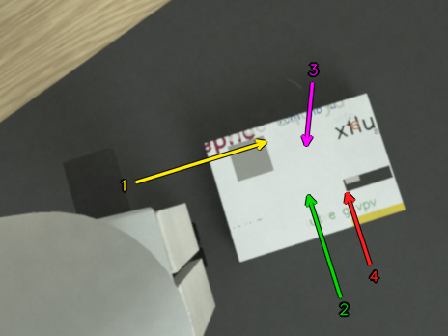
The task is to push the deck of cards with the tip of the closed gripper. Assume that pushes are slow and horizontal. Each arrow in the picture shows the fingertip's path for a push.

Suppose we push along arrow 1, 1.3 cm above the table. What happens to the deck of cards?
It slides, and turns clockwise by about 15° (seen from above).
